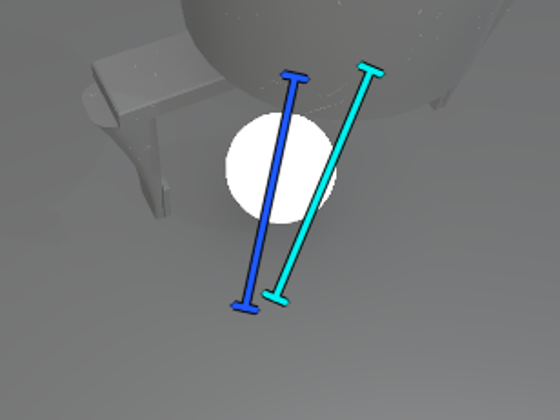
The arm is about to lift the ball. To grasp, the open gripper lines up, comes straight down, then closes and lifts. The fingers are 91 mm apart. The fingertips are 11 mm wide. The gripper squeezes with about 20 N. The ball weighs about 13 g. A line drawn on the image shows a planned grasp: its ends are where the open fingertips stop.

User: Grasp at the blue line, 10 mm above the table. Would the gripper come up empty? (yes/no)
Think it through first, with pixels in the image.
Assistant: Open fingertips: (245, 307) and (295, 76)
Way in: clear.
The fingers overlap it by 25 mm from their tips.
Width at the pads: 34 mm
Once gripped, the pads press on it head-on.
Weight: about 13 g
Center of mass: (280, 168), 2 mm horizontally from the middle of where it's gripped
The pads can hold that.
Answer: no
